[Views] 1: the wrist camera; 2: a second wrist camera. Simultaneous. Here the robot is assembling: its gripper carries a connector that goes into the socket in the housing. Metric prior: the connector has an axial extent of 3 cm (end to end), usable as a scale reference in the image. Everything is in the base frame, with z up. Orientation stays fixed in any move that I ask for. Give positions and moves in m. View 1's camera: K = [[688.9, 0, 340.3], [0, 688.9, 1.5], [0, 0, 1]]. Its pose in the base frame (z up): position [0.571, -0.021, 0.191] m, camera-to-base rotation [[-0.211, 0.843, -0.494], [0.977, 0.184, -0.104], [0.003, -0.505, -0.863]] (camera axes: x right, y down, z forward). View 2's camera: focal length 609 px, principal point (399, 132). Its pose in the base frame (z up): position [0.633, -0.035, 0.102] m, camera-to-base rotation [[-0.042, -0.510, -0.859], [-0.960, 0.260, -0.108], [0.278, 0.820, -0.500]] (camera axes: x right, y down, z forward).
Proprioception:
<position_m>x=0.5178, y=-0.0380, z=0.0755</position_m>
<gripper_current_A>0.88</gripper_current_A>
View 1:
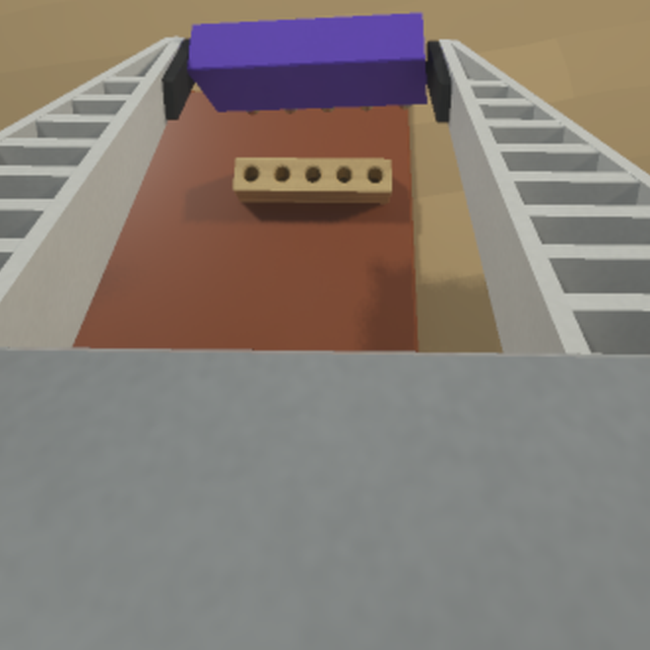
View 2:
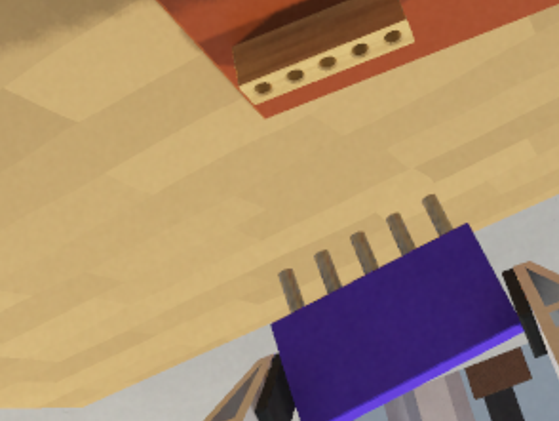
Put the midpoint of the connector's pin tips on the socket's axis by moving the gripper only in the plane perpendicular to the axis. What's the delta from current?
x=0.0036, y=-0.0037, z=0.0000
